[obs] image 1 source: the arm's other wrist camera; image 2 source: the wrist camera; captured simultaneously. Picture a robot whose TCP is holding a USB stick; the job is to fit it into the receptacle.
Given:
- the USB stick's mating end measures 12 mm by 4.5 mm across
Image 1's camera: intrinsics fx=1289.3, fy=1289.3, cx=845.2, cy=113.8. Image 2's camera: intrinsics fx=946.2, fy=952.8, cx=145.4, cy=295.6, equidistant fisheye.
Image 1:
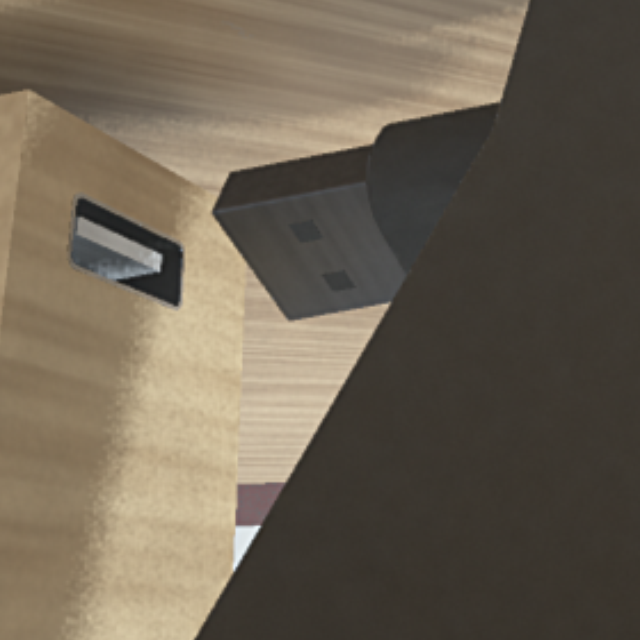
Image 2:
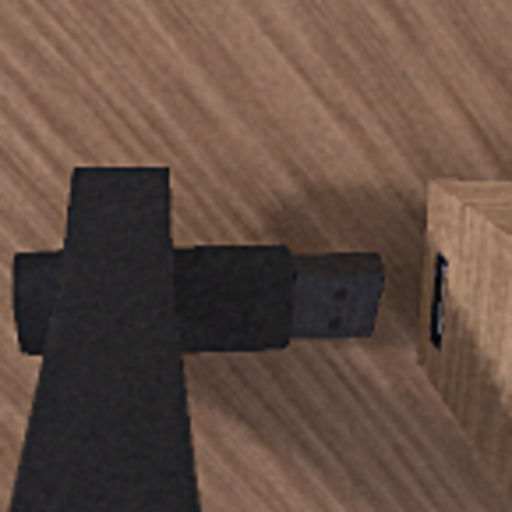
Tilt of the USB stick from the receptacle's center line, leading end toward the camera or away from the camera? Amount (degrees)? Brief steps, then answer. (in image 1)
If it were straight, the USB stick would be seen about 61° from end-on
It's seen about 61° from end-on
Its tail end leans 61 - 61 = 0°
Final answer: 0°
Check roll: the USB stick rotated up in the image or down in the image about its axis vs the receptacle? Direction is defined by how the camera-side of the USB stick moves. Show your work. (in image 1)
Across its leading end, its midline runs from [217, 191] to [295, 302]
Matched to the receptacle, that would run from [210, 224] to [300, 270]
So it's rolled about 27° up in the image
Final answer: Up
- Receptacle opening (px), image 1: [130, 254]
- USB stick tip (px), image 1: [257, 248]
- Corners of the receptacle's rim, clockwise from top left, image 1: [76, 194], [183, 246], [179, 308], [69, 262]
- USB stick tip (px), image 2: [375, 296]
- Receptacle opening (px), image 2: [438, 302]
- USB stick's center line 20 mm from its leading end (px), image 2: [228, 299]
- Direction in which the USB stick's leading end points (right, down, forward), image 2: [1.00, -0.02, 0.00]
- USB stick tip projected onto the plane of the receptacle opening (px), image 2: [441, 295]
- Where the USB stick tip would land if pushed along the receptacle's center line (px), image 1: [139, 271]
